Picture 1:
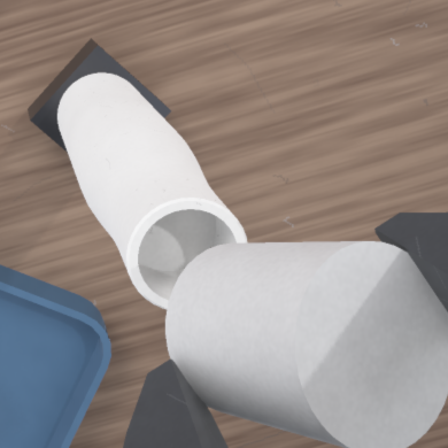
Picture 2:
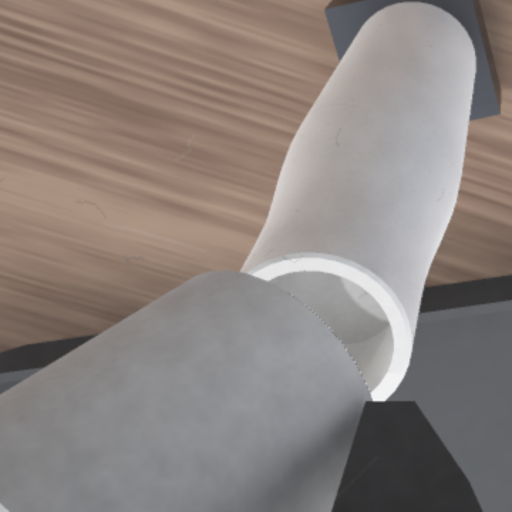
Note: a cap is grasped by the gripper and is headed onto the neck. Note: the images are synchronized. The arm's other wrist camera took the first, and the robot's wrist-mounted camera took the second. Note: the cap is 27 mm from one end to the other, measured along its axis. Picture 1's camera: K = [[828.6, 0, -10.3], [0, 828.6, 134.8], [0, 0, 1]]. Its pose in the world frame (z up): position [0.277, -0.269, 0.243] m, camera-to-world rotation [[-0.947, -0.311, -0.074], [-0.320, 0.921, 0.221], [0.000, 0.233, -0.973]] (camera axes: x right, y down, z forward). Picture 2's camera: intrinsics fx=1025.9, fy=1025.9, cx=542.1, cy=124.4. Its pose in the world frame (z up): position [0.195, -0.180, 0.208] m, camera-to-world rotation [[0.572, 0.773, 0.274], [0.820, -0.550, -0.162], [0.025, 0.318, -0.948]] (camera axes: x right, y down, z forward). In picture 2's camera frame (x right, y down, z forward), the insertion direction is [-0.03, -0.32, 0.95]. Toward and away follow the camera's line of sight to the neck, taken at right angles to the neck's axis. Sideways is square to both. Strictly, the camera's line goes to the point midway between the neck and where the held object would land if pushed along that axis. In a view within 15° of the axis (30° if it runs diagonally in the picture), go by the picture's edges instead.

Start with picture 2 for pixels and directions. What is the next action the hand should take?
Tilt the cap's back end 26° right and 16° to the near side, pivoting on its leading end. Move the cap 2.1 mm right and 4.7 mm to the far side. Then slide it straight on.
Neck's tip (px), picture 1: (187, 256)
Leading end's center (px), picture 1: (235, 327)
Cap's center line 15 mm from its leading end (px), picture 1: (308, 336)
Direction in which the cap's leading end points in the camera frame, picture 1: [-0.36, 0.13, 0.92]
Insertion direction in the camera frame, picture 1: [0.00, -0.23, 0.97]
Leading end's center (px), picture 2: (269, 396)
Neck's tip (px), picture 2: (313, 342)
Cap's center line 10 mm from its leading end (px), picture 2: (182, 466)
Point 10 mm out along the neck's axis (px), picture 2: (294, 396)
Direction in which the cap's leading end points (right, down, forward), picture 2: [0.47, -0.33, 0.81]
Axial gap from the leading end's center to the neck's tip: 17.7 mm
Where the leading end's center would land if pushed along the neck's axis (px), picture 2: (308, 299)
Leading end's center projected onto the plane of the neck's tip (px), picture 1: (205, 279)

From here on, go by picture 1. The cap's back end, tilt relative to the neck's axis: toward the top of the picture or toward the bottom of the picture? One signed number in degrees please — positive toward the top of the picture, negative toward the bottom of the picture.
20

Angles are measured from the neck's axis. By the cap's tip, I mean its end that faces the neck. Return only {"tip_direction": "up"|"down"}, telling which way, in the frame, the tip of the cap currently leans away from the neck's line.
{"tip_direction": "down"}

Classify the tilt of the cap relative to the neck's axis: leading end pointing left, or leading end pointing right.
Left
